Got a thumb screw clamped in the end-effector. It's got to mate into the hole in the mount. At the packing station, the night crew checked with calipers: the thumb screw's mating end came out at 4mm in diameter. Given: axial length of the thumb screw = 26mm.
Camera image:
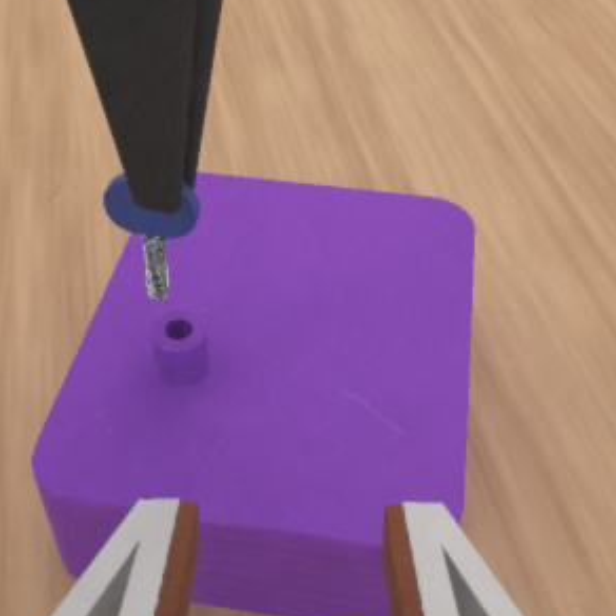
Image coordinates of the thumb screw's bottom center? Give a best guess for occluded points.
[158, 293]

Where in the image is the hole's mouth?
[178, 329]

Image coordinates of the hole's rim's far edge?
[177, 319]

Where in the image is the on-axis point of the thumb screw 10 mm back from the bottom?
[155, 251]

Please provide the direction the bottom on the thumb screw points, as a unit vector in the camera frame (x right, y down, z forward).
[-0.03, 0.77, 0.63]

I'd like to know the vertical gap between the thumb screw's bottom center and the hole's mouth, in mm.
0 mm

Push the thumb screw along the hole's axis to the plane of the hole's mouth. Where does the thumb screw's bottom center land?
[158, 294]

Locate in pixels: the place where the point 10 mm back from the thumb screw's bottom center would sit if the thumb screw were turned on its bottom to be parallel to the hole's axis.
[153, 253]

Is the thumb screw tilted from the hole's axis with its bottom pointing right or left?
Left

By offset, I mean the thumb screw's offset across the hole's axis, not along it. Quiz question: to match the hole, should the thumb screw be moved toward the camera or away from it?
Toward it

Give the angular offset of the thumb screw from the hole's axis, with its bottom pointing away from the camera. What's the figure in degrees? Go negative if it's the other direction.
-4
